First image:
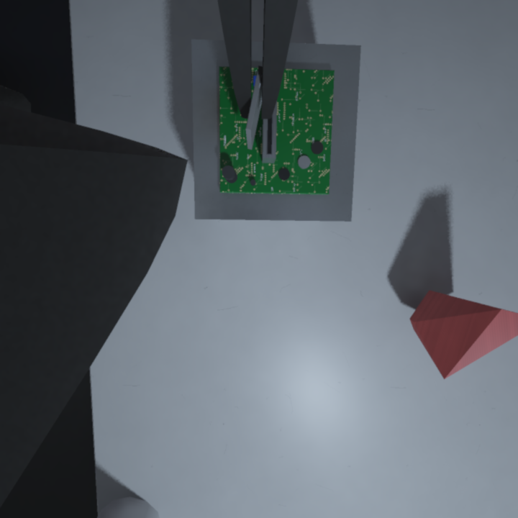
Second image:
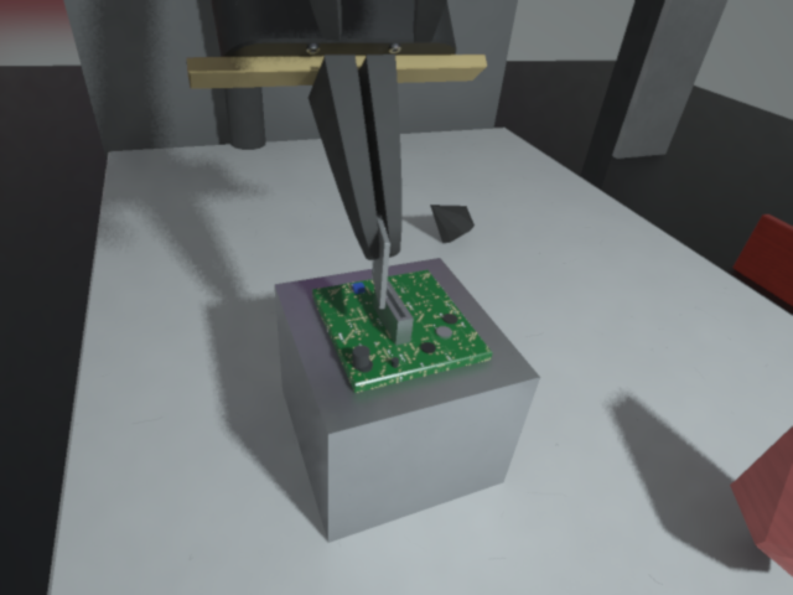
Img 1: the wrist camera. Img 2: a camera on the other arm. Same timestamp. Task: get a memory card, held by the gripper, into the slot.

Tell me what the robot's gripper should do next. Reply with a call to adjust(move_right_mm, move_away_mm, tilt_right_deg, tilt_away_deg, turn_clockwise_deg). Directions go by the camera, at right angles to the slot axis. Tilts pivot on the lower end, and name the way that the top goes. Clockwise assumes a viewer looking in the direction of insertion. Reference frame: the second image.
adjust(7.2, 3.2, 0, 0, -12)

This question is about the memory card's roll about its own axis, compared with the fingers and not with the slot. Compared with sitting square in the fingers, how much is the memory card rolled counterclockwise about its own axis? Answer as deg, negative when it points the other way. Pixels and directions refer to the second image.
-12
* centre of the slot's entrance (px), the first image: (269, 129)
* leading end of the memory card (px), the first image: (254, 125)
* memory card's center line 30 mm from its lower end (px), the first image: (254, 100)
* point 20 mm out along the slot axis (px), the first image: (271, 115)
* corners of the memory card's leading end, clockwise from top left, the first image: (257, 99), (261, 100), (251, 149), (247, 148)
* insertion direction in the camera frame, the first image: [-0.03, -0.13, 0.99]
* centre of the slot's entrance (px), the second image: (393, 300)
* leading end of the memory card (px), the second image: (377, 291)
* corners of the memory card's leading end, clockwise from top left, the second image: (371, 276), (376, 276), (384, 308), (379, 308)
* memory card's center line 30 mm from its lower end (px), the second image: (382, 232)
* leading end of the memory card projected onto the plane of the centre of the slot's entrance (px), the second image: (377, 303)
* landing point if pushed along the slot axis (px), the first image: (254, 129)
